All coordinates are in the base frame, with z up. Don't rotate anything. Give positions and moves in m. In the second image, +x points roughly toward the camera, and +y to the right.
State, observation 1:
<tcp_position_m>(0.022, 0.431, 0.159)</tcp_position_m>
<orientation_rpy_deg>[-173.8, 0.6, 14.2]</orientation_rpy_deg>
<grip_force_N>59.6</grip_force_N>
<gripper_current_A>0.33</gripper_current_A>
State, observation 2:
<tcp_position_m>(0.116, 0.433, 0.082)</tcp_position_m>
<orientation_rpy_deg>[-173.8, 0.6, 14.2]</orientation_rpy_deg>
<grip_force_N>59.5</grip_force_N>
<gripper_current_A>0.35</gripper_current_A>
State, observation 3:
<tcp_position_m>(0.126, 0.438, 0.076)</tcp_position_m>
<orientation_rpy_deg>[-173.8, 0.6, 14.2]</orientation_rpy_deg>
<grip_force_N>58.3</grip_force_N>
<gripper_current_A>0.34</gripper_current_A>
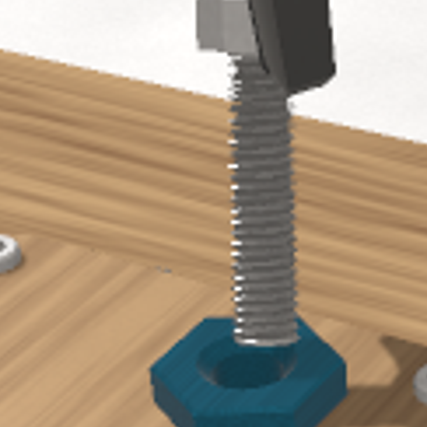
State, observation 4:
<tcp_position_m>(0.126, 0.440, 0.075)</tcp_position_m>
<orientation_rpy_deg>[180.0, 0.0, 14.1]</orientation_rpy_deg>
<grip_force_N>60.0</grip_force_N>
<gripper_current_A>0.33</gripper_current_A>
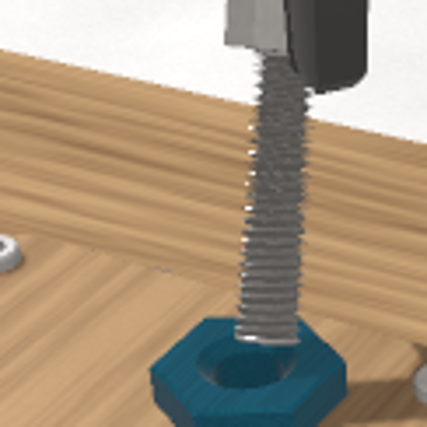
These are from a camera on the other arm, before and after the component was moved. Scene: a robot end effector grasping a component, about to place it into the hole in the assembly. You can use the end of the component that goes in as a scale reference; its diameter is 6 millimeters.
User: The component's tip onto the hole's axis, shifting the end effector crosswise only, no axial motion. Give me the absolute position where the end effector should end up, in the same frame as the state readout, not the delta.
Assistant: (0.127, 0.438, 0.075)
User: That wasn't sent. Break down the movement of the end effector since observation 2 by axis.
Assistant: (0.010, 0.007, -0.007)
